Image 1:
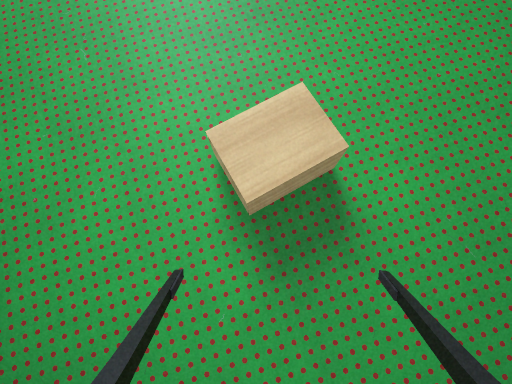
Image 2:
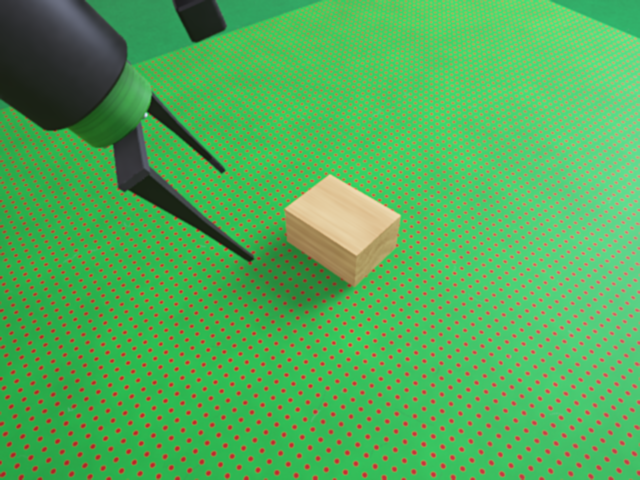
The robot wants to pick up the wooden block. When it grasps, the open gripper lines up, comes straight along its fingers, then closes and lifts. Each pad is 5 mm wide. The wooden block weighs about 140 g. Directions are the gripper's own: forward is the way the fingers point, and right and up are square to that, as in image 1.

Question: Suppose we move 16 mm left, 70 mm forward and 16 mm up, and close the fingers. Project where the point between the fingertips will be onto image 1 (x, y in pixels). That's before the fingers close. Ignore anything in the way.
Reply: (253, 205)

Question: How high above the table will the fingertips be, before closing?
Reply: 22 mm

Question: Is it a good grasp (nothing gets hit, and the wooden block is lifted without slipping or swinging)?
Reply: No.
